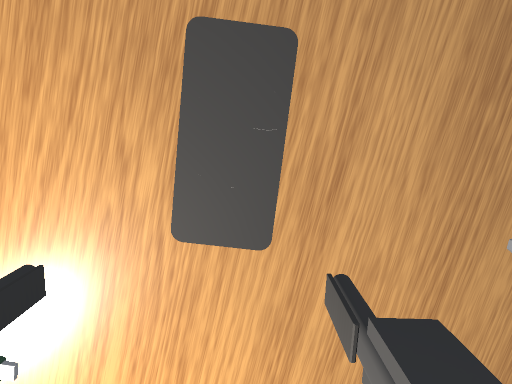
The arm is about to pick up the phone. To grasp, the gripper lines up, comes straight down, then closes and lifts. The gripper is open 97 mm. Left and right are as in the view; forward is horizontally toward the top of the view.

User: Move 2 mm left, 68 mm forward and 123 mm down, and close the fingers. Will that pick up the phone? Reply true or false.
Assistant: false

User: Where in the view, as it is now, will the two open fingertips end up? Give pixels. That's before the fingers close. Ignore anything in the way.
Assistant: [145, 106] and [286, 112]

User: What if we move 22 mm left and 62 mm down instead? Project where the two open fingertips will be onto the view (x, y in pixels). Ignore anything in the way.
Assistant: [78, 228] and [259, 234]

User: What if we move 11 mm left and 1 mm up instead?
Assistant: [12, 281] and [294, 289]

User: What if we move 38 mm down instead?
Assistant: [97, 243] and [307, 250]

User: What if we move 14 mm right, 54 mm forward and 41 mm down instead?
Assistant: [121, 123] and [340, 131]

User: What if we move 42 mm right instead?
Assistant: [167, 279] and [444, 287]

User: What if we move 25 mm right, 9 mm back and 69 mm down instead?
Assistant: [169, 239] and [340, 245]

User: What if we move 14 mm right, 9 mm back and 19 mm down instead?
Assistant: [112, 280] and [347, 287]
